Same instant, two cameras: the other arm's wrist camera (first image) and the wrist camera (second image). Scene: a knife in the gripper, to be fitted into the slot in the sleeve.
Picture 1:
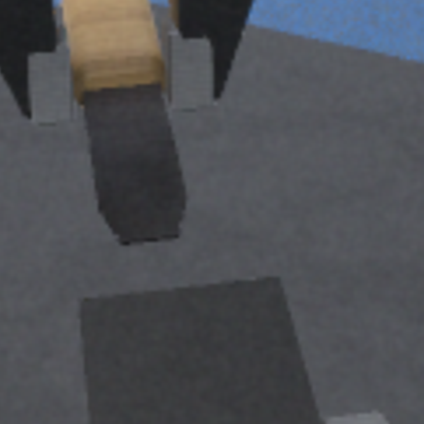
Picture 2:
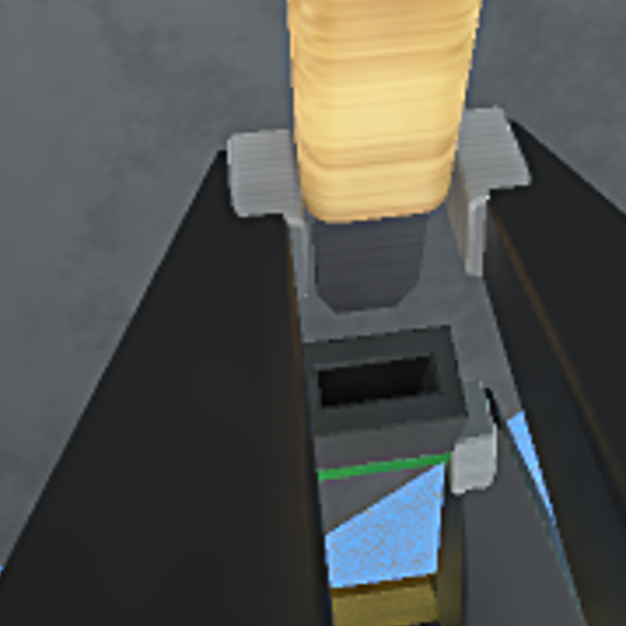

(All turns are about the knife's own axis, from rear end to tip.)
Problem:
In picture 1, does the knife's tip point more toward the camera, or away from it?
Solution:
toward
